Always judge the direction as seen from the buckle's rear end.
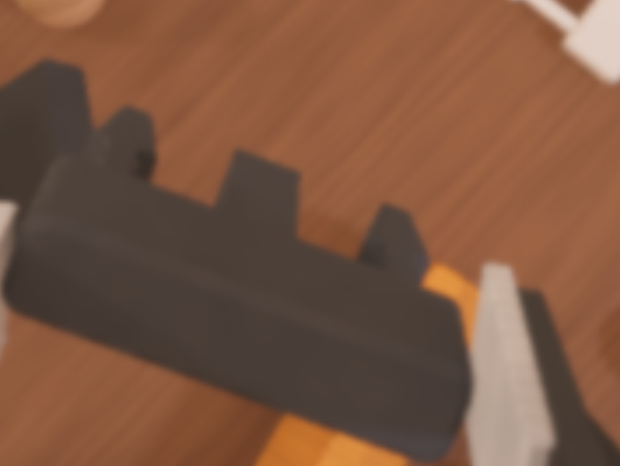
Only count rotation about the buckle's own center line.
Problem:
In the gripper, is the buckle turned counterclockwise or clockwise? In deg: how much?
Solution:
Clockwise, 14°
